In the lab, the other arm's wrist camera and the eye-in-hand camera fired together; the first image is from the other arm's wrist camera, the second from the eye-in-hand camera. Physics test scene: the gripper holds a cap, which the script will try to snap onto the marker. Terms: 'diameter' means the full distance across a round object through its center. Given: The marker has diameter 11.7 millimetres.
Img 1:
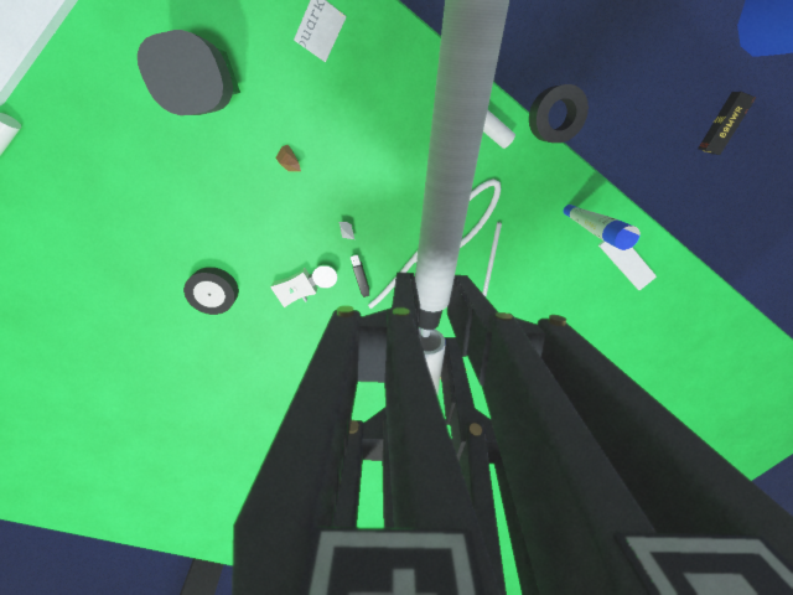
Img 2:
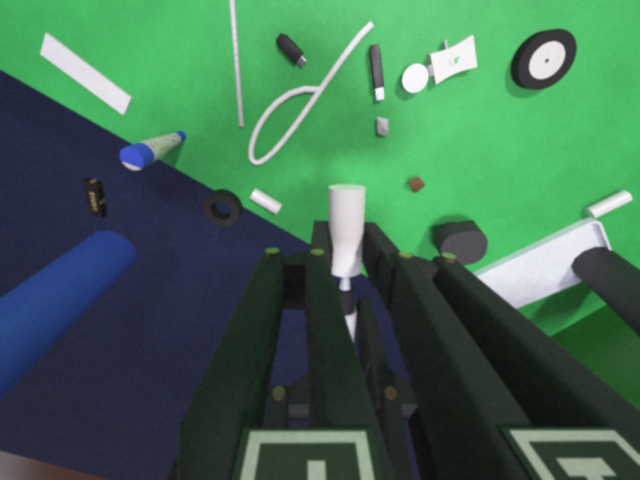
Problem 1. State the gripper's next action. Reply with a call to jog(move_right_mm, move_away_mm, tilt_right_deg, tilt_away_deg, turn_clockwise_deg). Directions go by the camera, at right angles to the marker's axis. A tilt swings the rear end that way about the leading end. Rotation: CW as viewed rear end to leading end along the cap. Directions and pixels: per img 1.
jog(-1.0, 0.8, -3, -1, 0)
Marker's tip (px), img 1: (425,334)
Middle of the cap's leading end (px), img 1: (426,340)
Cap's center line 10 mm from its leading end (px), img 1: (425,354)
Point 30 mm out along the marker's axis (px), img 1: (419,375)
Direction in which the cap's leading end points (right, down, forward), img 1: [0.01, -0.77, -0.64]
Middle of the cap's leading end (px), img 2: (344,269)
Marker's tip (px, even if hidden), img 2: (345,273)
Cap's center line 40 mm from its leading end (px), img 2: (346,190)
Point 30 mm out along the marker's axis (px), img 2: (350,217)
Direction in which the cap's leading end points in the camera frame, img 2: [0.00, 0.95, 0.32]
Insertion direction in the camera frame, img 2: [-0.05, 0.94, 0.32]
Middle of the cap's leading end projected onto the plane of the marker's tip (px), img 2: (344,274)
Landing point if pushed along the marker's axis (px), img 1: (427,336)
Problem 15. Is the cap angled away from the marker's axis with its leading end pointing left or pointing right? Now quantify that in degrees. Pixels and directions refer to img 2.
Right, 3°
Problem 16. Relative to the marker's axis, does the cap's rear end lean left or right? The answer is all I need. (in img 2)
Left
